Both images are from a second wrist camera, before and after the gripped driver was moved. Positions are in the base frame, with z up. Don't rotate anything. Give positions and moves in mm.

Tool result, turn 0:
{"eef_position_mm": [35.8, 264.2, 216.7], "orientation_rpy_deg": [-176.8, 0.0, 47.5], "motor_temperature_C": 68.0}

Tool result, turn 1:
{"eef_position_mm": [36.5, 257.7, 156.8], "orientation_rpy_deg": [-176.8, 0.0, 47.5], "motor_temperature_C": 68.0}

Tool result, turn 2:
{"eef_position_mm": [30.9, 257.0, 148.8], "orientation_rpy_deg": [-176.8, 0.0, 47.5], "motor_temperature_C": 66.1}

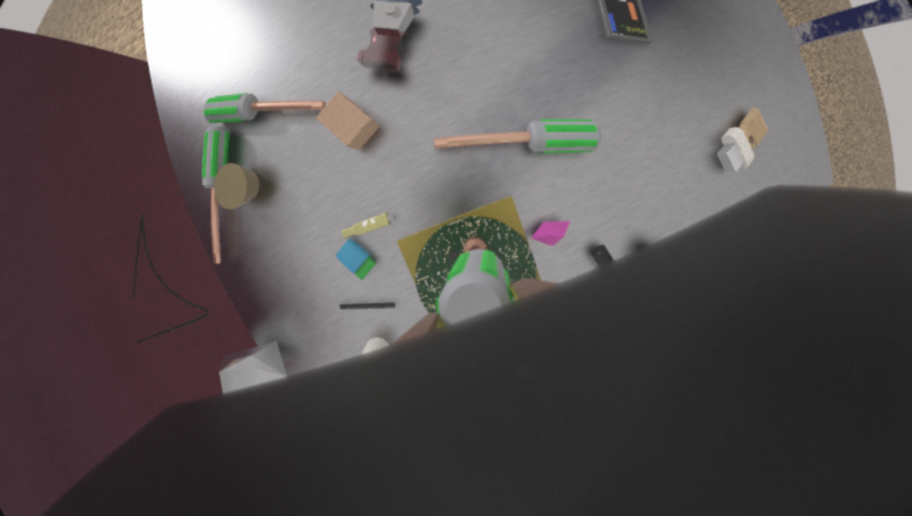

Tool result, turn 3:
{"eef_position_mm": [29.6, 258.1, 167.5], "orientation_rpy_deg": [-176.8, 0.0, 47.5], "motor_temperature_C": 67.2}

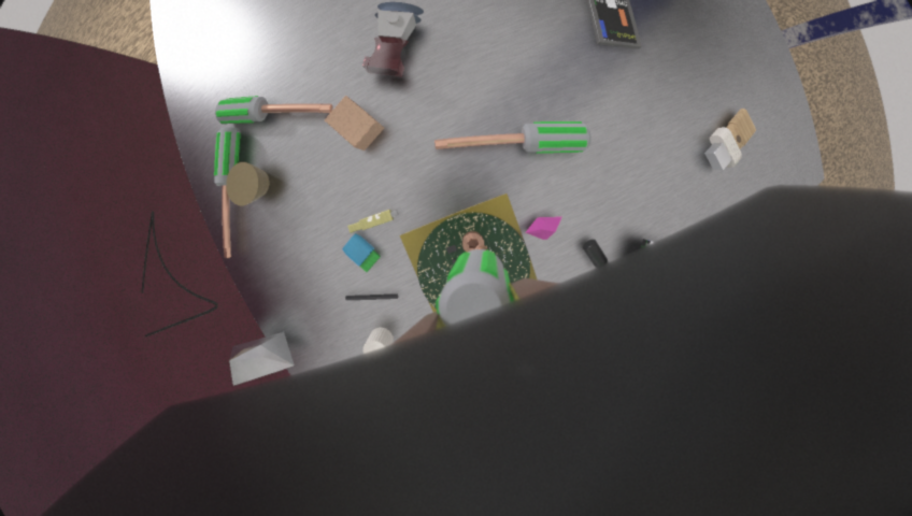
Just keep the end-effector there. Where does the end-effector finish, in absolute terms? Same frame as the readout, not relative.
[29.6, 258.1, 167.5]
